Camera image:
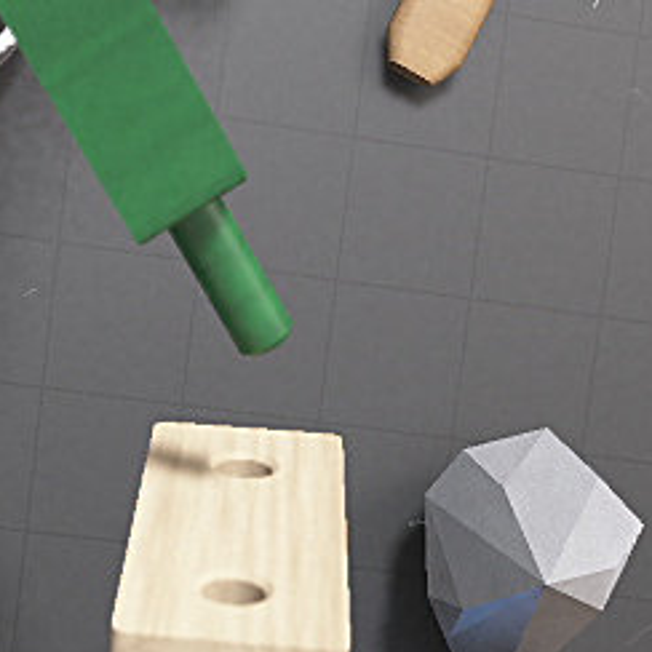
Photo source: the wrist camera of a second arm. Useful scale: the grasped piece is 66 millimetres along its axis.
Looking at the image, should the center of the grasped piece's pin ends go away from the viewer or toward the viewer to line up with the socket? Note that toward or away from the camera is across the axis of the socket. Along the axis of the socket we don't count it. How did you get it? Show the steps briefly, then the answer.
Tip at (248,306), socket at (239,521)
Gap along the axis ≈ 13.5 mm
Pushed straight in, it lands at (236,452)
Its miss has a component of 68.7 px away from the viewer
Scale that way ≈ 4.68 px/mm
Offset = 68.7 / 4.68 = 14.7 mm
Answer: Toward

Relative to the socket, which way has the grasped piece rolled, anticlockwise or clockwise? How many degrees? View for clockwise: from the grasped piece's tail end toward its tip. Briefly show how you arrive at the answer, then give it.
Across its tip, its midline runs from (225,320) to (271,292)
Matched to the socket, that would run from (225,318) to (272,293)
So it's rolled about 11° anticlockwise
Answer: Anticlockwise, 11 degrees

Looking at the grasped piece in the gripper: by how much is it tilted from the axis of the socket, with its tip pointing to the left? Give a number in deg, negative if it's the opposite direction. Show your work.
Tip at (248,306)
20 mm back along its center line: (130,101)
If it were straight, that would be at (269,65)
The difference has a component of 135.4 px to the left
At about 12.36 px/mm, that's 135.4 / 12.36 = 11.0 mm
Its tail end leans asin(11.0 / 20) = 33° that way, so its tip points to the right
Answer: -33

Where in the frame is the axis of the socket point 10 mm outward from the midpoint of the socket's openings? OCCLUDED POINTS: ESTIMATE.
(249,407)

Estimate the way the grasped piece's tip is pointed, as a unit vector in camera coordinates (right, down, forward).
[0.53, 0.76, 0.38]

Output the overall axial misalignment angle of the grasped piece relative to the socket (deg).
33 degrees
